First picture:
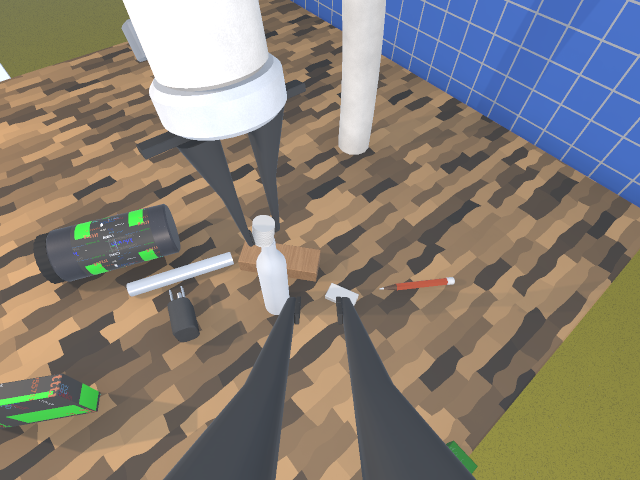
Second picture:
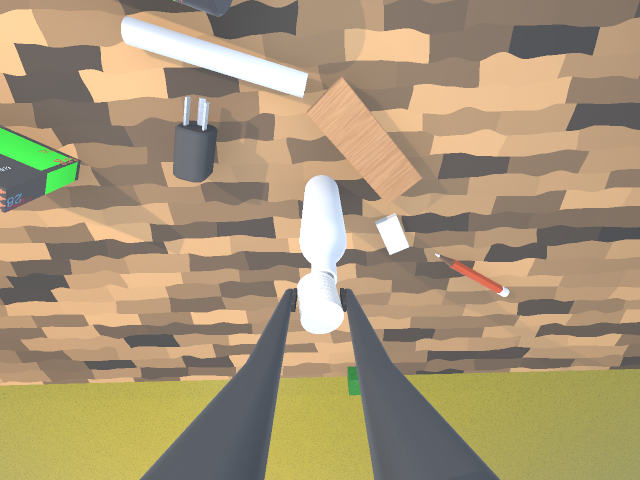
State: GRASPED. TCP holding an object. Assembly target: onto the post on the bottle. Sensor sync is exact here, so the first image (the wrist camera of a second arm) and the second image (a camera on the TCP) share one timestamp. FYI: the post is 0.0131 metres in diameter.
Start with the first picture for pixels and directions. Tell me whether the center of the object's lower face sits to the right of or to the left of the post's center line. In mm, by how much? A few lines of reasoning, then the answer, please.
Leading end at [263, 239], post at [267, 240]
Gap along the axis ≈ 5.8 mm
Pushed straight on, it lands at [263, 242]
Its miss has a component of 4.2 px to the left
Scale that way ≈ 1.15 px/mm
Offset = 4.2 / 1.15 = 3.7 mm
=> 3.7 mm left
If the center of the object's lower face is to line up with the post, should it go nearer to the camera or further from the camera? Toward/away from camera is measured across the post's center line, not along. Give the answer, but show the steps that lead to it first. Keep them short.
The first picture: leading end at [263, 239], post at [267, 240]
The second picture: leading end at [316, 287], post at [324, 280]
Let g be the gap along the axis, d the offset away from the first picture's camera, and s the offset to the right in the first picture
s ≈ -3.6 mm
In the first picture it looks 2.0 mm out along the axis: 0.58 g + 0.82 d + 0.01 s = 2.0
In the second picture it looks 3.3 mm out along the axis: 0.59 g - 0.72 d + 0.37 s = 3.3
Solving: g = 5.8 mm, d = -1.6 mm
=> further
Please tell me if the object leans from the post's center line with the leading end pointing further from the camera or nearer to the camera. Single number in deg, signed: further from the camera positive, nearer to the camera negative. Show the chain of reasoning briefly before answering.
If it were straight, the object would be seen about 36° from end-on
It's seen about 38° from end-on
Its tail end leans 38 - 36 = 2° further from the camera, so its leading end points nearer to the camera
=> -2
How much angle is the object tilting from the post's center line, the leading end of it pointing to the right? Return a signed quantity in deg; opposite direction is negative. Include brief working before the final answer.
Leading end at [263, 239]
20 mm back along its center line: [263, 223]
If it were straight, that would be at [260, 224]
The difference has a component of 3.2 px to the right
At about 1.24 px/mm, that's 3.2 / 1.24 = 2.6 mm
Its tail end leans asin(2.6 / 20) = 7° that way, so its leading end points to the left
=> -7
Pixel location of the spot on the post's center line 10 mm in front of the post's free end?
[266, 233]
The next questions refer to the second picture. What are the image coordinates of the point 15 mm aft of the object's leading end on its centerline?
[320, 308]
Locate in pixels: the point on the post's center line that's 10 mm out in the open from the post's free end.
[324, 292]
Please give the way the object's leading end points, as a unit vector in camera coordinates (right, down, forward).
[-0.14, -0.49, 0.86]
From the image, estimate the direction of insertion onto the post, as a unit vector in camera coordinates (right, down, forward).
[-0.01, -0.48, 0.88]
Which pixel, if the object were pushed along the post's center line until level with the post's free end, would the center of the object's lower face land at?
[316, 280]
